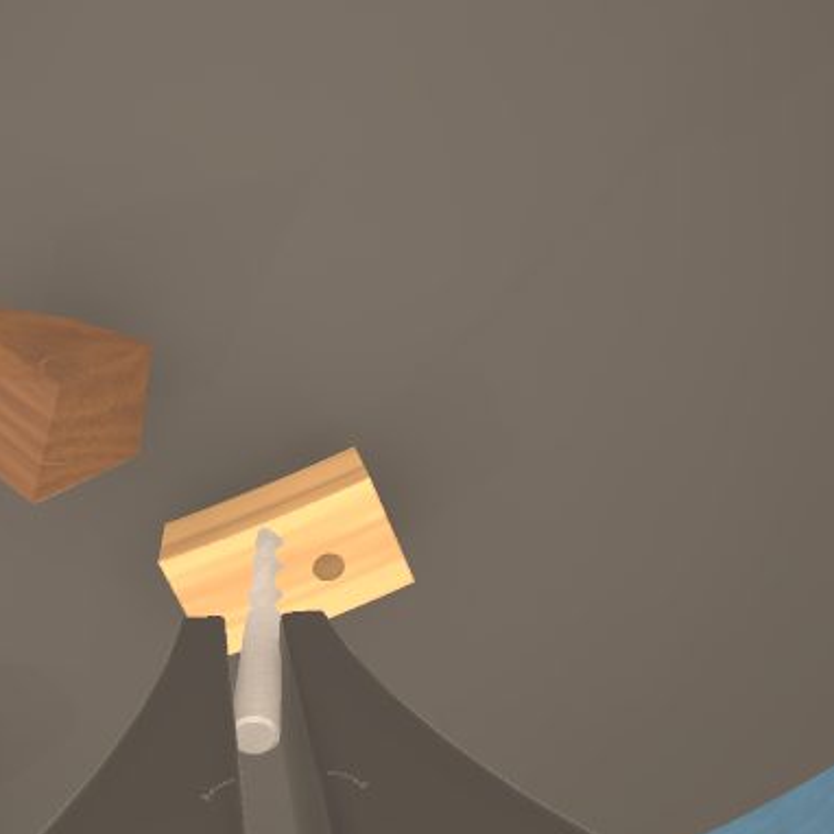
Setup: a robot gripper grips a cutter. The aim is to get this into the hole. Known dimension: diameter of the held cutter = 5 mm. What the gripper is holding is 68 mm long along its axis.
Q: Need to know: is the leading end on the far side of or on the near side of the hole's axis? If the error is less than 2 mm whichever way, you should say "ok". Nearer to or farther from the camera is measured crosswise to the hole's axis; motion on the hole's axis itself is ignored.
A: Near side
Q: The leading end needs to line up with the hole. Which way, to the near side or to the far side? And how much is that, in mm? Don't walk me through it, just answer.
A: Far side, 11.8 mm
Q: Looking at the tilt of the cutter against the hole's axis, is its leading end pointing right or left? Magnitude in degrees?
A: Right, 2.8 degrees
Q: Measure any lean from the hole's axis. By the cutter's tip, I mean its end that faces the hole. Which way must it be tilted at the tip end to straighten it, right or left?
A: left
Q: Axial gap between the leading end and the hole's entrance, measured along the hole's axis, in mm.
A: 5.2 mm
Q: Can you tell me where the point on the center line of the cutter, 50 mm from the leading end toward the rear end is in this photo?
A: (260, 660)
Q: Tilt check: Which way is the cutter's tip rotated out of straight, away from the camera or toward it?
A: The tip is rotated 8.3° away from the camera.
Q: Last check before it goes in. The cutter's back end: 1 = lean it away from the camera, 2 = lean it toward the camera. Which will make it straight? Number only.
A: 1
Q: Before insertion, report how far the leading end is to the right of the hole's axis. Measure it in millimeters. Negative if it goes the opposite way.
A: -9.4
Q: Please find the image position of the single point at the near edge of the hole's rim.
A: (326, 553)
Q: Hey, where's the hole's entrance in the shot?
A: (328, 567)
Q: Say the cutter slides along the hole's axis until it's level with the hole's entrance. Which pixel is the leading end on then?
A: (268, 525)
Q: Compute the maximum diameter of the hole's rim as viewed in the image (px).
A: 33 px
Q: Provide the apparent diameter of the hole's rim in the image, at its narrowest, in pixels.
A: 27 px
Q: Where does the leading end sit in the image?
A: (270, 537)
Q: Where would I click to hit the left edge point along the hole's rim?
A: (312, 570)
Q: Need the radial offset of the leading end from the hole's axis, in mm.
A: 15.1 mm
